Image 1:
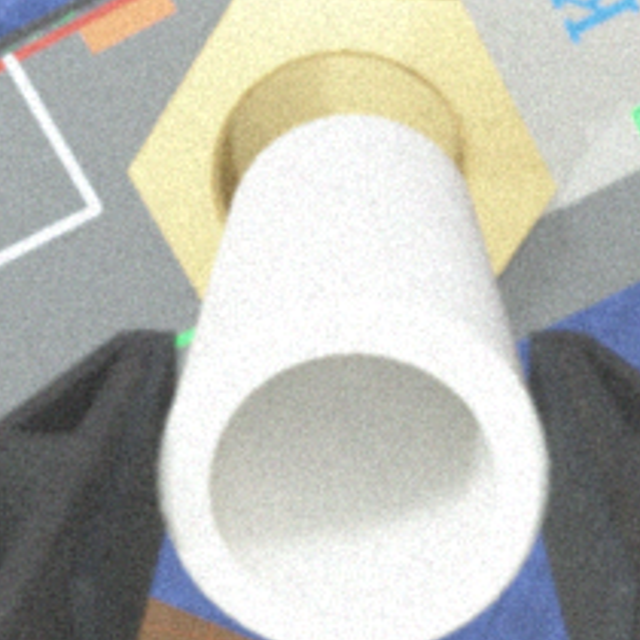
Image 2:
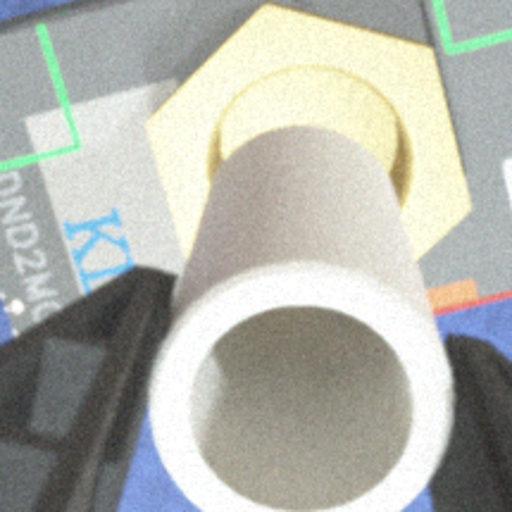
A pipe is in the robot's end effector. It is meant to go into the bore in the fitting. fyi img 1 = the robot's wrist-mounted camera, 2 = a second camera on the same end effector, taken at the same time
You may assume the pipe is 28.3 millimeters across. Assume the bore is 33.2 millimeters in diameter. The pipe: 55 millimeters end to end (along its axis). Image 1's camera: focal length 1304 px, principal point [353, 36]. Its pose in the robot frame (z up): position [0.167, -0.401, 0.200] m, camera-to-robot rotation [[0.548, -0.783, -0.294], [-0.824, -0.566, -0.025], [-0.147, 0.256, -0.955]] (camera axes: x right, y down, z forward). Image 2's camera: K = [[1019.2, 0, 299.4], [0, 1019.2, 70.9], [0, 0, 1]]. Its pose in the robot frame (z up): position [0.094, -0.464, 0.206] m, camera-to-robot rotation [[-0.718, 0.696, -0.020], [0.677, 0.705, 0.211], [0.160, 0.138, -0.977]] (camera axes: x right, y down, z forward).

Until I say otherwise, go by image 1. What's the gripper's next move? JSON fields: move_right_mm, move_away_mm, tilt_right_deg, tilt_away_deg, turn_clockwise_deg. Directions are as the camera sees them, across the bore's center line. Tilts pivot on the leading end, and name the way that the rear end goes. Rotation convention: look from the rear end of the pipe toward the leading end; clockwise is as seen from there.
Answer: {"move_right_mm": -1.3, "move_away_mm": 1.0, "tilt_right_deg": 0, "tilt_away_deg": 0, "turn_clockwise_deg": 0}
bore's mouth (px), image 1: [343, 179]
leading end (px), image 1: [353, 236]
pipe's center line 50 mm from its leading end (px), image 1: [353, 456]
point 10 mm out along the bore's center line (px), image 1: [342, 203]
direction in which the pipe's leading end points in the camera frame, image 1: [0.00, -0.18, 0.98]
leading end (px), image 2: [300, 218]
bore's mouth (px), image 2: [309, 166]
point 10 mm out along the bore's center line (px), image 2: [310, 183]
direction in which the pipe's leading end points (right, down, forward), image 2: [0.00, -0.18, 0.98]
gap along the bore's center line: 25 mm
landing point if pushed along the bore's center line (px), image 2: [300, 170]
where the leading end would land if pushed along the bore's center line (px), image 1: [353, 172]
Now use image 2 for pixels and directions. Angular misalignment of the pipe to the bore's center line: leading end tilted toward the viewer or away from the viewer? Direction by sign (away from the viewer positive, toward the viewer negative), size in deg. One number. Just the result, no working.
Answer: 0
